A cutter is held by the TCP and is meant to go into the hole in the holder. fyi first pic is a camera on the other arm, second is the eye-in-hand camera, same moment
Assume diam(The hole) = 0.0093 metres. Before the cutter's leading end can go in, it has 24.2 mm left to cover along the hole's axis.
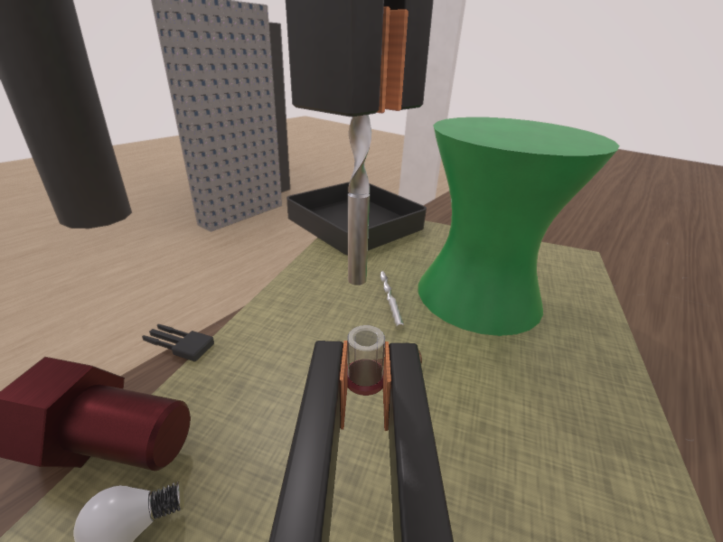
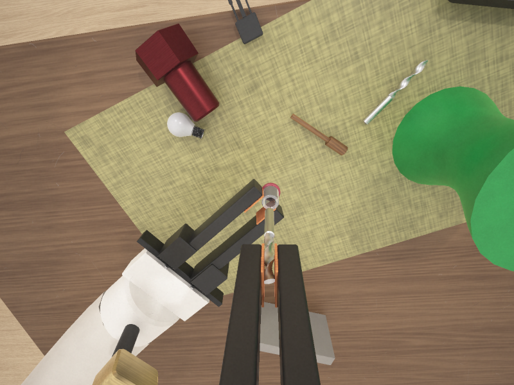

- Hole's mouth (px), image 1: (366, 336)
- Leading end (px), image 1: (357, 281)
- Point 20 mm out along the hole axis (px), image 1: (367, 295)
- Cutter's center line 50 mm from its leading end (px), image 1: (359, 141)
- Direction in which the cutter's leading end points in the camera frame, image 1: [-0.02, 0.86, 0.51]
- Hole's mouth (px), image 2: (270, 202)
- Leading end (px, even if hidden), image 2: (269, 211)
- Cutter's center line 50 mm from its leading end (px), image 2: (269, 250)
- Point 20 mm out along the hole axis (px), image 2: (269, 214)
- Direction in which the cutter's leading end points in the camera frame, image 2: [0.04, -0.42, 0.91]
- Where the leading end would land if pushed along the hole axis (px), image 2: (270, 197)
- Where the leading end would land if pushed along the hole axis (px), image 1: (356, 331)

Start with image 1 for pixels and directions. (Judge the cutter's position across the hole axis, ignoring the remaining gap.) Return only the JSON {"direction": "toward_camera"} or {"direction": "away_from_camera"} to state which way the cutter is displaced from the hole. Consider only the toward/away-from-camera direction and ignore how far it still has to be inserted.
{"direction": "away_from_camera"}
